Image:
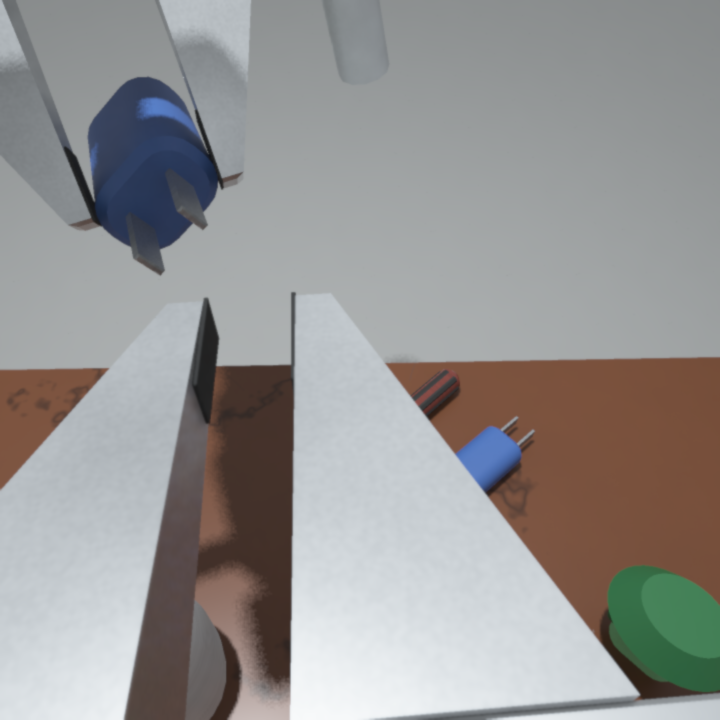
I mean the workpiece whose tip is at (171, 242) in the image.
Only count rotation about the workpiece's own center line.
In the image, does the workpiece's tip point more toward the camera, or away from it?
Toward
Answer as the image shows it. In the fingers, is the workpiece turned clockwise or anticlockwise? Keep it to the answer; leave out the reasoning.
Anticlockwise
